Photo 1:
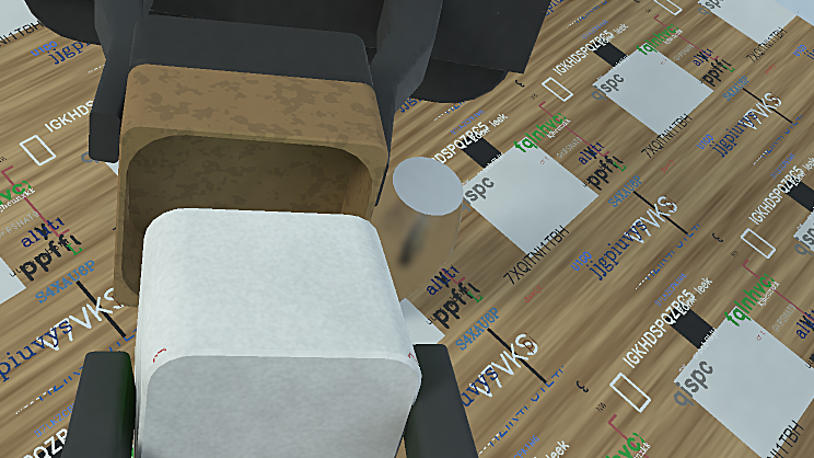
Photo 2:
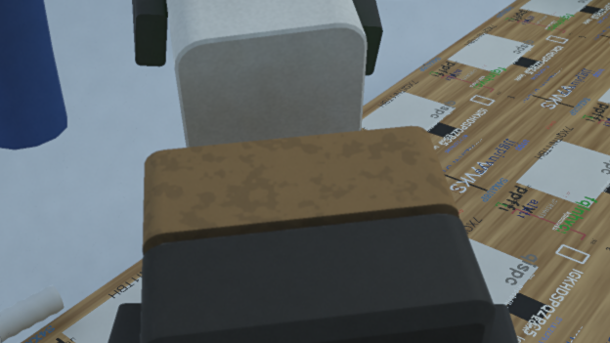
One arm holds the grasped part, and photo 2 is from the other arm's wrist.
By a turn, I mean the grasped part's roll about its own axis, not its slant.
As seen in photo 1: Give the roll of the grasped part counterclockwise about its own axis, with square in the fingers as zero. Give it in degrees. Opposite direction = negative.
-9
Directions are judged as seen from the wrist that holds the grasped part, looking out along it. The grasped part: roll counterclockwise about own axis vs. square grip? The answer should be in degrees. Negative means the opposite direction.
-9
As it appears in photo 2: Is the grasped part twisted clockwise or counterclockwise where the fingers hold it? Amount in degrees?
9° counterclockwise
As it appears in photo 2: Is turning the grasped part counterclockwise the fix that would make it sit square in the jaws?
no
